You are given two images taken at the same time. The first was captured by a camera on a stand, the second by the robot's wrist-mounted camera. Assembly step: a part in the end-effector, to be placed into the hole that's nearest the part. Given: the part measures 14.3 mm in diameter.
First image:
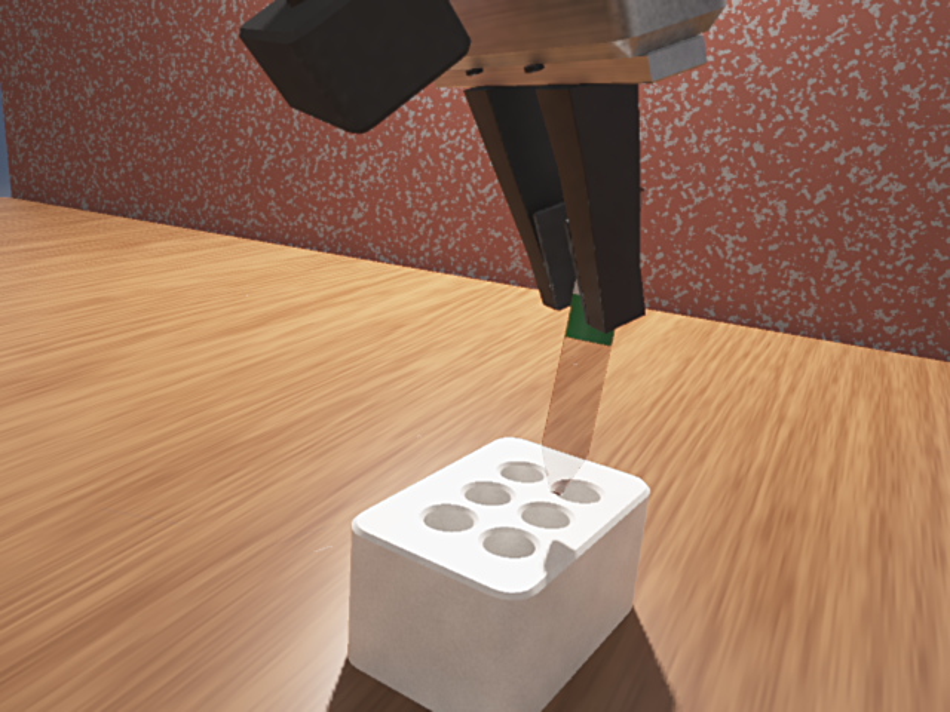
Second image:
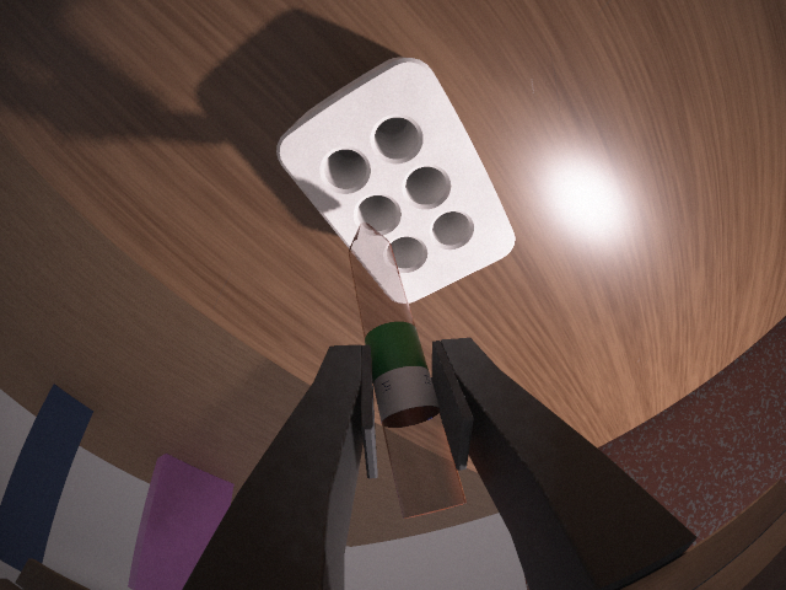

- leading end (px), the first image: (555, 493)
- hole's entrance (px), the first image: (546, 514)
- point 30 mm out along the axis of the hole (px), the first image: (556, 424)
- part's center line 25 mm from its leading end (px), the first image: (572, 412)
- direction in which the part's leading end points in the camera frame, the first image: [-0.20, 0.98, 0.07]
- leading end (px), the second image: (364, 226)
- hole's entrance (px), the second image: (377, 215)
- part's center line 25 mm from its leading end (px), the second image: (376, 278)
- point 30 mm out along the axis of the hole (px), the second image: (379, 258)
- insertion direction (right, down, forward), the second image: [-0.06, -0.63, 0.77]
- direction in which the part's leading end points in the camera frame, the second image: [-0.21, -0.77, 0.61]
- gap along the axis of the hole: 9.9 mm
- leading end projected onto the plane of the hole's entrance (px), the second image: (364, 214)
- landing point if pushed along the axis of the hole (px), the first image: (552, 522)
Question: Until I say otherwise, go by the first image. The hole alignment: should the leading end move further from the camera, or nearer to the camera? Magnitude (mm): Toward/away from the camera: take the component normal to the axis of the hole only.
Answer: 4.5 mm further
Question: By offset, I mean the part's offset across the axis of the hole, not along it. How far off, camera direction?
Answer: 4.5 mm too close to the camera.
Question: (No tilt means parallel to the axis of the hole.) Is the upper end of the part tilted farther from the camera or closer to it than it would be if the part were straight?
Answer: farther
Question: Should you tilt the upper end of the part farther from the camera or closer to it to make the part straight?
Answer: closer
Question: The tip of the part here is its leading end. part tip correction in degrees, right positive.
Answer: 5.5
